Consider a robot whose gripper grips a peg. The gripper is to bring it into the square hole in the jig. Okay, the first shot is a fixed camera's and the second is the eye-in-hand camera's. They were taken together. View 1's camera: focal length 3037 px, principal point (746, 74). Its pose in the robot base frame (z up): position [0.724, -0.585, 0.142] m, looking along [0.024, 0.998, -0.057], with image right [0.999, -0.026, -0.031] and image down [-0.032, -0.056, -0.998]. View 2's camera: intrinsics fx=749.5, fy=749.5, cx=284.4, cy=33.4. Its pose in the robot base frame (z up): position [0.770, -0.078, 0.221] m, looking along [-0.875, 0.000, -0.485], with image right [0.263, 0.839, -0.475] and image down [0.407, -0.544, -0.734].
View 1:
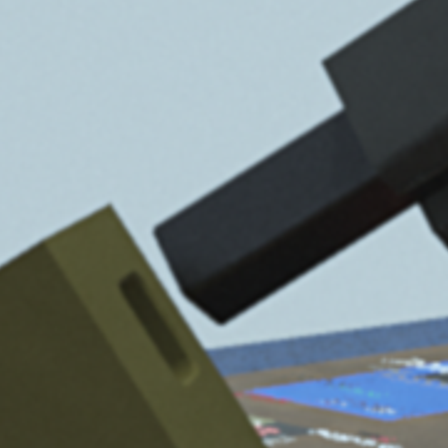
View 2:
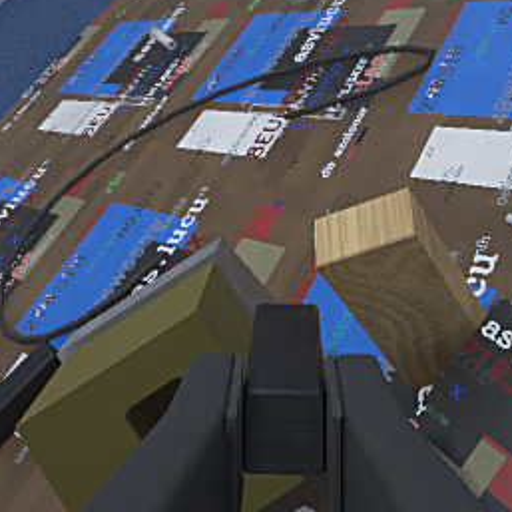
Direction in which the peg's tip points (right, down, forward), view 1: [-0.85, 0.53, 0.01]
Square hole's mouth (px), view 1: (159, 327)
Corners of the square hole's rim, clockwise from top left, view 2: (123, 414), (183, 374), (222, 436), (162, 475)
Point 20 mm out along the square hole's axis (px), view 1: (277, 253)
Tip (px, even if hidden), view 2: (286, 334)
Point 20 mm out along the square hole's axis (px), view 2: (157, 474)

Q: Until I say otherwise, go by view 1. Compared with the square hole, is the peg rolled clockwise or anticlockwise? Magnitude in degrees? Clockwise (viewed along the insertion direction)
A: 32.9 degrees clockwise
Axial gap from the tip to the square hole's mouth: 0 mm
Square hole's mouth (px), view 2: (173, 425)
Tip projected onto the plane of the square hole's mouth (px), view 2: (286, 333)
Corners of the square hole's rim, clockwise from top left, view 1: (117, 286), (138, 271), (199, 367), (181, 385)
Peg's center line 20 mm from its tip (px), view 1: (294, 210)
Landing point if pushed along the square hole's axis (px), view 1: (184, 279)

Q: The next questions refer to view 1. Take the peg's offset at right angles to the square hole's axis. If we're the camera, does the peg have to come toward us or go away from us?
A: toward us
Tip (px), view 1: (184, 278)

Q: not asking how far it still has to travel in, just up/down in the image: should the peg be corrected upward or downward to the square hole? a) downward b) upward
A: a

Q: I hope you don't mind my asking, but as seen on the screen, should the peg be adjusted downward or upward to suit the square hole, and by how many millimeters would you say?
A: Downward, 4 mm
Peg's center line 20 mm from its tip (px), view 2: (286, 371)
